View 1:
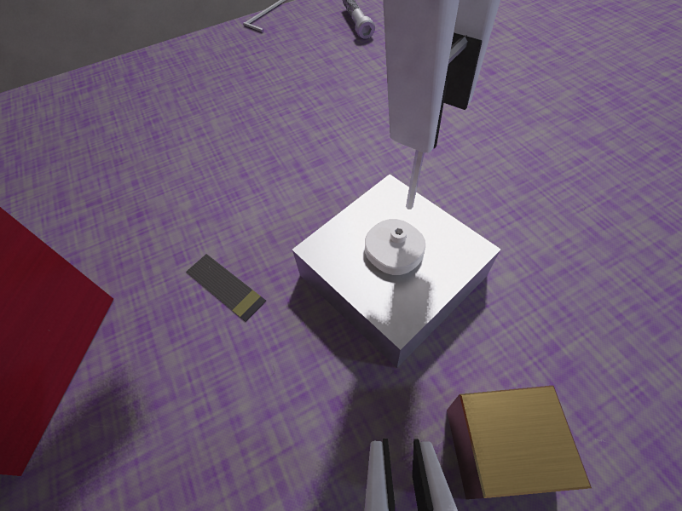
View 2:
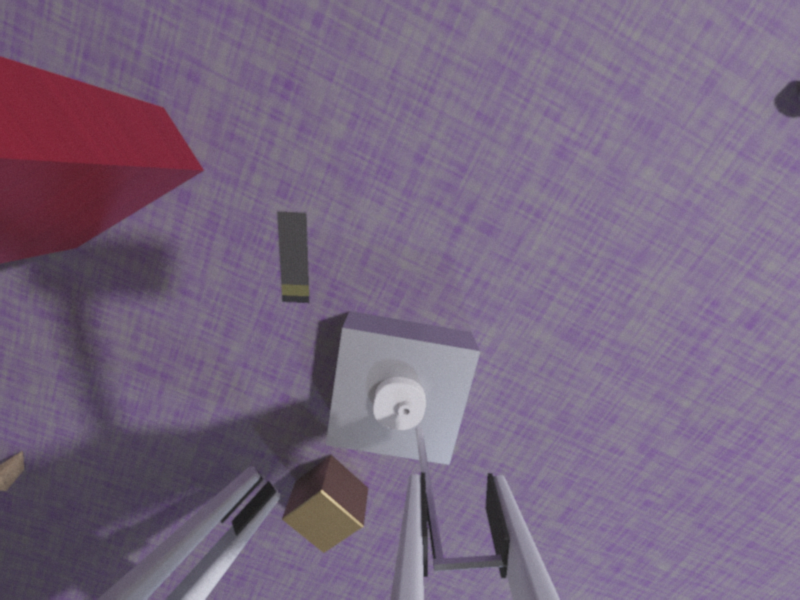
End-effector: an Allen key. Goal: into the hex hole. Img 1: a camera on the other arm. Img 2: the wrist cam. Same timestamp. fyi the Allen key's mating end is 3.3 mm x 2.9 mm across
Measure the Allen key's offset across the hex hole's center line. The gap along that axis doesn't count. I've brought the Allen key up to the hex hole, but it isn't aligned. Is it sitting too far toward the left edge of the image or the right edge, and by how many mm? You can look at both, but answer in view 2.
The right edge, 5.8 mm
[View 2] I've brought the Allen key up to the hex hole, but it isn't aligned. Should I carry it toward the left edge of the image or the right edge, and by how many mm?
The left edge, 5.8 mm
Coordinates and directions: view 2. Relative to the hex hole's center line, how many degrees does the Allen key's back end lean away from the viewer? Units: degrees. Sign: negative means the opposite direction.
1
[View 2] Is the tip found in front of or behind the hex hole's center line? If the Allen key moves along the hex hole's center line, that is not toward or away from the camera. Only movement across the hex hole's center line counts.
behind
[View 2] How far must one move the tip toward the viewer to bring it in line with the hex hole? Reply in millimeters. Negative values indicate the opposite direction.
1.0
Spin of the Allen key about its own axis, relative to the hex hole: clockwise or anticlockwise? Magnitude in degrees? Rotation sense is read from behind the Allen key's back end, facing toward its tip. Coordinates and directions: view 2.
Unclear from this view: somewhere between 5° clockwise and 29° anticlockwise. A closer look or another angle would help.
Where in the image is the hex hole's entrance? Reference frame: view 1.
[398, 231]
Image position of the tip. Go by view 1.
[409, 207]
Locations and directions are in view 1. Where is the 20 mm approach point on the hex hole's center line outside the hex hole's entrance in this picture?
[401, 202]
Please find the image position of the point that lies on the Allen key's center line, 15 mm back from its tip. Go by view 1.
[414, 181]
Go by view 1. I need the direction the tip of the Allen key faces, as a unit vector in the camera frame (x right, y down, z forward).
[0.01, 0.58, 0.82]
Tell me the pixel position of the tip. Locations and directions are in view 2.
[418, 428]
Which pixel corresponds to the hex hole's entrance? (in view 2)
[405, 411]
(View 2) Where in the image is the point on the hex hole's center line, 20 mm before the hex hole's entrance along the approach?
[406, 439]
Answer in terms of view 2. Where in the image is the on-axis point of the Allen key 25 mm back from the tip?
[424, 470]
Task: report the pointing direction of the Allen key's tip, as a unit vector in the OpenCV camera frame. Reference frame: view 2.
[-0.05, -0.32, 0.95]
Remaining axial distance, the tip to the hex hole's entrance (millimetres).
11.7 mm
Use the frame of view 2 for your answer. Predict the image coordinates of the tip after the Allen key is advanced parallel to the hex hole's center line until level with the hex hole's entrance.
[417, 413]
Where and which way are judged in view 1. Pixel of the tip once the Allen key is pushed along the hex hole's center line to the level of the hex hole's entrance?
[407, 223]
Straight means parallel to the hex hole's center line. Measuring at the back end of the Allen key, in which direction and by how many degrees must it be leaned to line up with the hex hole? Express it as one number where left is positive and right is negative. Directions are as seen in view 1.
+2°
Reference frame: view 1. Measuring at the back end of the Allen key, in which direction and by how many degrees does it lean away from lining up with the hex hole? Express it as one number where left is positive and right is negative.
-2°
